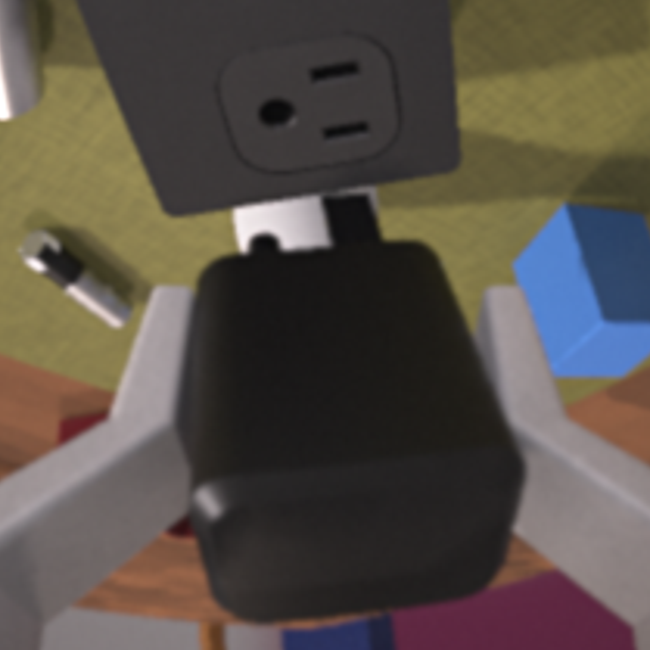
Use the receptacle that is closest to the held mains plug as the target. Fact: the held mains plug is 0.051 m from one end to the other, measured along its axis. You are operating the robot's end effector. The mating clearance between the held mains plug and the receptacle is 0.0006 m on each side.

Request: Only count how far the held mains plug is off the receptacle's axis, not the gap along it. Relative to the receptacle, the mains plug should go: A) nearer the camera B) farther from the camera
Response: B
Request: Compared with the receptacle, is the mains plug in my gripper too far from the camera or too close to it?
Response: It's too close to the camera.
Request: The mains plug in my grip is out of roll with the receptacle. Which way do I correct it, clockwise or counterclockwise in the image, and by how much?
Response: Counterclockwise, by 9°.
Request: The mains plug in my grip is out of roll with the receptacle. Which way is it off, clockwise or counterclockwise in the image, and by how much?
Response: Clockwise, by 9°.
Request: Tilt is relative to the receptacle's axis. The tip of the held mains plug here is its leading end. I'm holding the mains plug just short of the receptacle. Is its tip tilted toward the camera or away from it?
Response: Away from the camera.
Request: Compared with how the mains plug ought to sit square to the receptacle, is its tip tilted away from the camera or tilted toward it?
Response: Away from the camera
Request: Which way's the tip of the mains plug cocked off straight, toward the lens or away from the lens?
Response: Away
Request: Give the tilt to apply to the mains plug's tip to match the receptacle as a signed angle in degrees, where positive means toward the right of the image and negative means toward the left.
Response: +4°
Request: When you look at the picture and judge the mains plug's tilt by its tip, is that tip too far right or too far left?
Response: The tip is too far left.
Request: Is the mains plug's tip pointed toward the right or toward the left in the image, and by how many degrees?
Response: Toward the left, 4°
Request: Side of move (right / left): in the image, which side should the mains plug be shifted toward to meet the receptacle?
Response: Right
